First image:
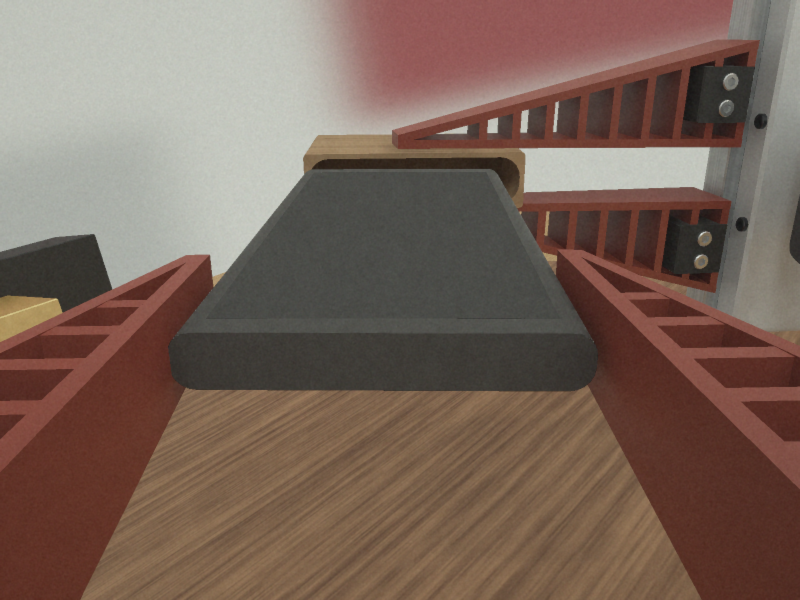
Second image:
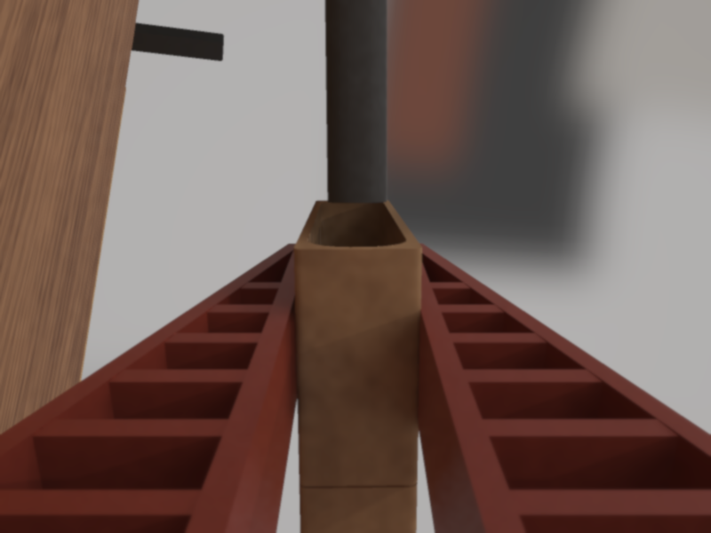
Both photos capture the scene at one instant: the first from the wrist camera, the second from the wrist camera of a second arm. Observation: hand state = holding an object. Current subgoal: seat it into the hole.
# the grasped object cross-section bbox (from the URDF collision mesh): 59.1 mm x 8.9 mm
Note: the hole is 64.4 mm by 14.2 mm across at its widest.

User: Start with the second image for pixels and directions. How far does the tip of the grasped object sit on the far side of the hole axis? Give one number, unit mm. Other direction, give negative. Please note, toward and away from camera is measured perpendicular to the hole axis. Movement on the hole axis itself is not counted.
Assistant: 4
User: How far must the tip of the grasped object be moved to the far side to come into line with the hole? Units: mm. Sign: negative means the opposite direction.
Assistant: -4
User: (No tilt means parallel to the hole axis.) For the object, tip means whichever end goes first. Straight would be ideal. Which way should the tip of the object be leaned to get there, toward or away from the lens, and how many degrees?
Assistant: Away from the lens, 3°
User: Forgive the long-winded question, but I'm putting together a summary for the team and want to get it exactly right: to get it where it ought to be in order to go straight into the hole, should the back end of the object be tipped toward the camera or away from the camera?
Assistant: Toward
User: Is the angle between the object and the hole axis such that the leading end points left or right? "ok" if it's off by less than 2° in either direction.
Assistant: ok
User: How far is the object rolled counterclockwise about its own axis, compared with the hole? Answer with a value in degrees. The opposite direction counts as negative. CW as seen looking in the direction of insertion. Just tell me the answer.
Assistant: 0
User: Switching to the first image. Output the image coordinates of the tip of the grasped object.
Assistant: (400, 183)
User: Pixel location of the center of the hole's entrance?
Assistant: (414, 181)
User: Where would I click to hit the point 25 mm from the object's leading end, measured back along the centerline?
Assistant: (398, 202)
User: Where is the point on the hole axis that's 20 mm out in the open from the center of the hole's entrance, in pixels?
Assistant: (417, 195)
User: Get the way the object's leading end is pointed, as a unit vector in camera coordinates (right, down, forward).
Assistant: [0.02, -0.35, 0.94]
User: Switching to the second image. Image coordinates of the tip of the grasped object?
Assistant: (354, 194)
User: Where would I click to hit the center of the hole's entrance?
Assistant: (354, 217)
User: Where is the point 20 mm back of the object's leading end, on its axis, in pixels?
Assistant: (353, 86)
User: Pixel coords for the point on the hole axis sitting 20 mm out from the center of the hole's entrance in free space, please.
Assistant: (354, 105)
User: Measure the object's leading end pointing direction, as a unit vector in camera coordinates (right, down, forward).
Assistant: [0.01, 0.99, 0.15]
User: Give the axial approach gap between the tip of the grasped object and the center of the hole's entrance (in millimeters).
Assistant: 4
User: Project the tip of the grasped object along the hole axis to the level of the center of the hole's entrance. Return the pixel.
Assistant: (354, 214)
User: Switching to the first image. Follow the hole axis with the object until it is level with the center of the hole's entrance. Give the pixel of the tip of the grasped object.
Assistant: (400, 181)
